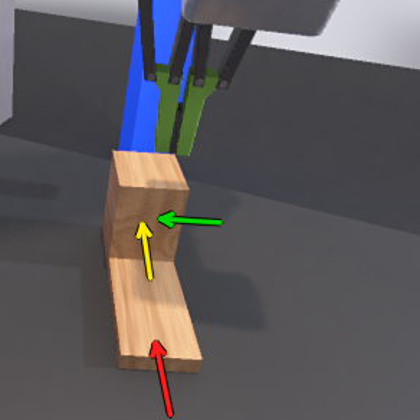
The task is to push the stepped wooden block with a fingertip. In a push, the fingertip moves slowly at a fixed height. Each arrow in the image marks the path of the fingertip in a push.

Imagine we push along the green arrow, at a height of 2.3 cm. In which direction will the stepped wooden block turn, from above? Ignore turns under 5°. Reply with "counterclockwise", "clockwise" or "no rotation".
counterclockwise
